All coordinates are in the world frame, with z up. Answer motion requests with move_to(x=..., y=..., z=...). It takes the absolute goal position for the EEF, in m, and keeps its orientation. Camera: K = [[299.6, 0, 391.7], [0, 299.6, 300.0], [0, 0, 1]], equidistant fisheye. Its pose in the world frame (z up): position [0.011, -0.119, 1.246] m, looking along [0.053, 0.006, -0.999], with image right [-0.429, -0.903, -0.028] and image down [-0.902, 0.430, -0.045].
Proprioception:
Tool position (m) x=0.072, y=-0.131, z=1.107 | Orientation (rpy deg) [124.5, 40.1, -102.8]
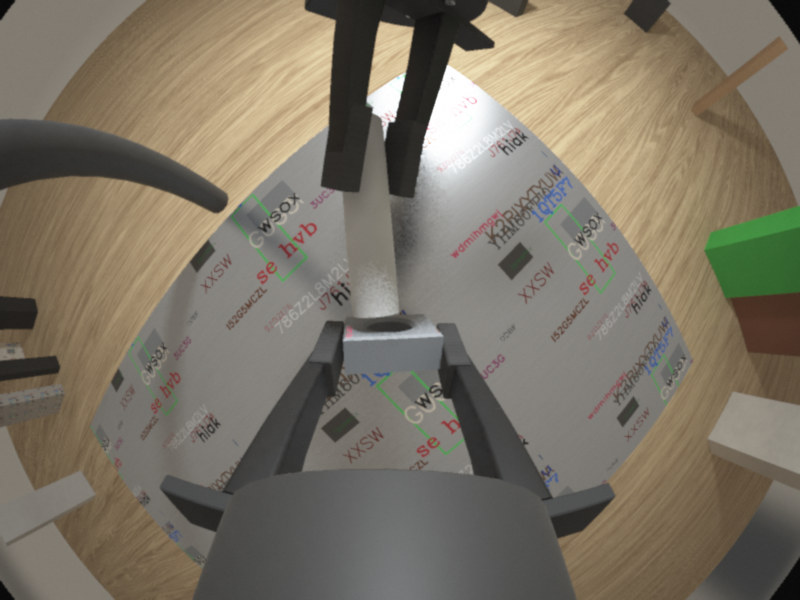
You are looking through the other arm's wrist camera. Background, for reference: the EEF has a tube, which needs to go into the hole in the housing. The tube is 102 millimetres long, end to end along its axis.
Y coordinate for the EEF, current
-0.131 m

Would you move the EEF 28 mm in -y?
move_to(x=0.072, y=-0.159, z=1.107)
